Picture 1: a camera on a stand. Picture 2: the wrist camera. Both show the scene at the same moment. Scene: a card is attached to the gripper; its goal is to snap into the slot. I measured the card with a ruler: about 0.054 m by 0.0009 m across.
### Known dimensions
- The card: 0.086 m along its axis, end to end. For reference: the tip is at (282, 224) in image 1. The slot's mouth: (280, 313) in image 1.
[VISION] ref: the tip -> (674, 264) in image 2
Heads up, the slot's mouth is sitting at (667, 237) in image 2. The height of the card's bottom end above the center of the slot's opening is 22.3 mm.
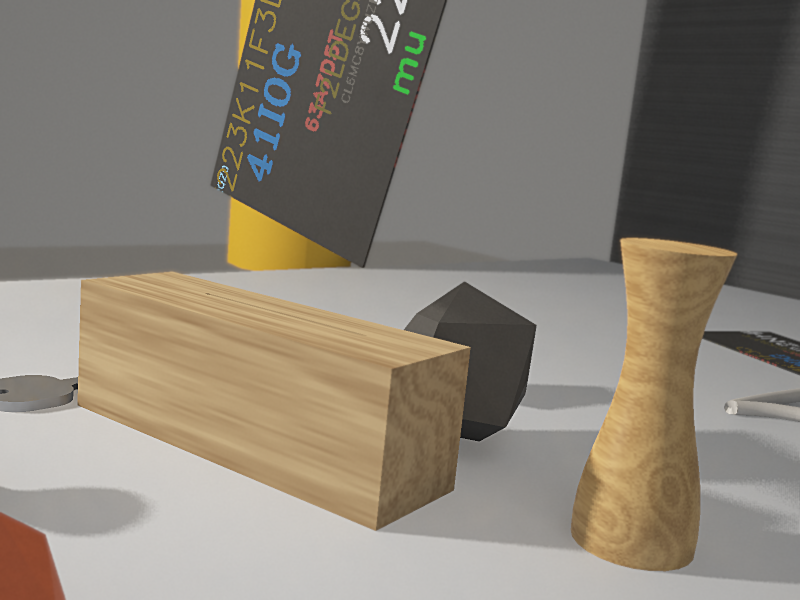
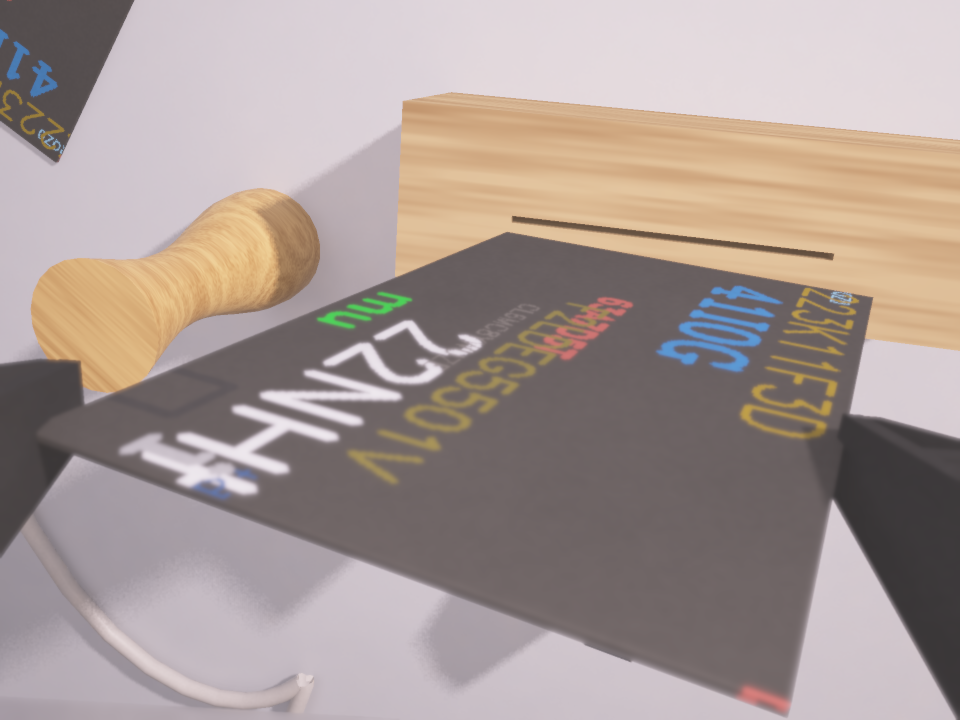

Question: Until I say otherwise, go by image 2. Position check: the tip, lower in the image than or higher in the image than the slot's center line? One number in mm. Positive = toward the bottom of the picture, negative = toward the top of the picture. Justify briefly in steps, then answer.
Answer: Tip at (674, 264), slot at (667, 237)
Gap along the axis ≈ 22.3 mm
Pushed straight in, it lands at (674, 234)
Its miss has a component of 3.2 px toward the top of the picture
Scale that way ≈ 5.82 px/mm
Offset = 3.2 / 5.82 = 0.5 mm
So: -0.5

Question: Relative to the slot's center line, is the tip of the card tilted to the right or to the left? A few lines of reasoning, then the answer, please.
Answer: Tip at (674, 264)
50 mm back along its center line: (548, 367)
If it were straight, that would be at (677, 387)
The difference has a component of 129.7 px to the left
At about 10.67 px/mm, that's 129.7 / 10.67 = 12.2 mm
Its back end leans asin(12.2 / 50) = 14° that way, so its tip points to the right
So: Right

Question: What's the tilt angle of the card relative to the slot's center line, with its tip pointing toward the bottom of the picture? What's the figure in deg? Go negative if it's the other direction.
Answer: 1

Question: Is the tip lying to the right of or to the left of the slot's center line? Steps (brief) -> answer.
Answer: Tip at (674, 264), slot at (667, 237)
Gap along the axis ≈ 22.3 mm
Pushed straight in, it lands at (674, 234)
Its miss has a component of 6.4 px to the right
Scale that way ≈ 5.99 px/mm
Offset = 6.4 / 5.99 = 1.1 mm
So: Right

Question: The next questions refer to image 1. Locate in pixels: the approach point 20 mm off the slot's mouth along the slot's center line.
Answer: (286, 234)

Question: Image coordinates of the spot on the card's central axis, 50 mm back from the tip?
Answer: (338, 21)

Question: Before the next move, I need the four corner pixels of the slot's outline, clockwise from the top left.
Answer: (208, 294), (211, 294), (363, 334), (360, 335)

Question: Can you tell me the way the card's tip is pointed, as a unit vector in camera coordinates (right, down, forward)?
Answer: [-0.30, 0.90, 0.31]

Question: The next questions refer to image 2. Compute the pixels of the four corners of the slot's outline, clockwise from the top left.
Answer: (517, 216), (827, 252), (826, 259), (517, 223)

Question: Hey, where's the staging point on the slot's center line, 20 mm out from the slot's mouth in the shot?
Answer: (667, 264)

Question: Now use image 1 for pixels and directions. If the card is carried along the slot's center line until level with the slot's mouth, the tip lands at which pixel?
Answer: (276, 312)
